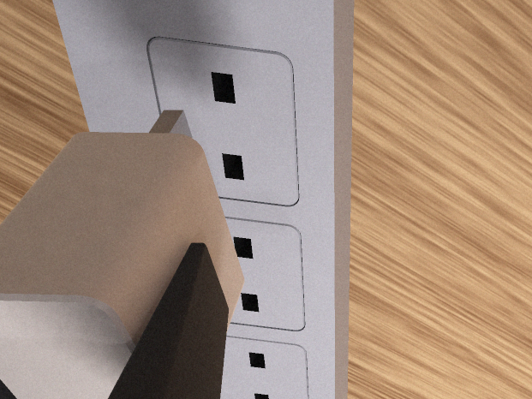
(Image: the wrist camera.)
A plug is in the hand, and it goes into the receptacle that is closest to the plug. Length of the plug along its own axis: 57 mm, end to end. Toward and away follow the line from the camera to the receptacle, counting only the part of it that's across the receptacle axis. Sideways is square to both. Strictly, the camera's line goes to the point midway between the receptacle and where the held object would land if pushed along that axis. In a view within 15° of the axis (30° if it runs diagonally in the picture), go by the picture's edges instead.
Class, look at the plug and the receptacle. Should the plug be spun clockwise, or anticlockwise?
clockwise

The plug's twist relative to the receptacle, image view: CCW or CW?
CCW

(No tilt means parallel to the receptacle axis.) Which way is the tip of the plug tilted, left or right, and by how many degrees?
Left, 5 degrees

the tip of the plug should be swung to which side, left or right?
right

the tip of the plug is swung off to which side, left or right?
left

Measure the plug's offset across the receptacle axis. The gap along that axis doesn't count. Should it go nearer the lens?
No

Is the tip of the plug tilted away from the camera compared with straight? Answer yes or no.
no

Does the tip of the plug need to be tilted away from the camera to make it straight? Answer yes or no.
yes

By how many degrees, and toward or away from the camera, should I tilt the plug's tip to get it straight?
3 degrees, away from the camera.
